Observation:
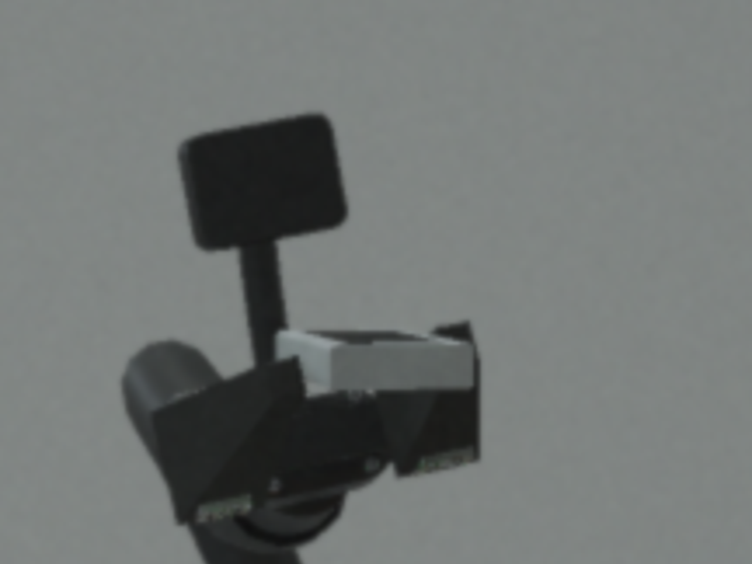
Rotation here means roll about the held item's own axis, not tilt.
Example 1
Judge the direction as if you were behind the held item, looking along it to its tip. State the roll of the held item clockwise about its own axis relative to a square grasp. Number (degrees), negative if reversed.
-11
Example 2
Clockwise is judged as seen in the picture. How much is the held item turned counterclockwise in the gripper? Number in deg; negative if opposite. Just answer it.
-11
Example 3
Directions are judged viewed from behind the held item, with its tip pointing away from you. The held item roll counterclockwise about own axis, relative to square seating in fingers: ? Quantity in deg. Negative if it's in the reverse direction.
11
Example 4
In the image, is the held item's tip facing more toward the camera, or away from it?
Toward
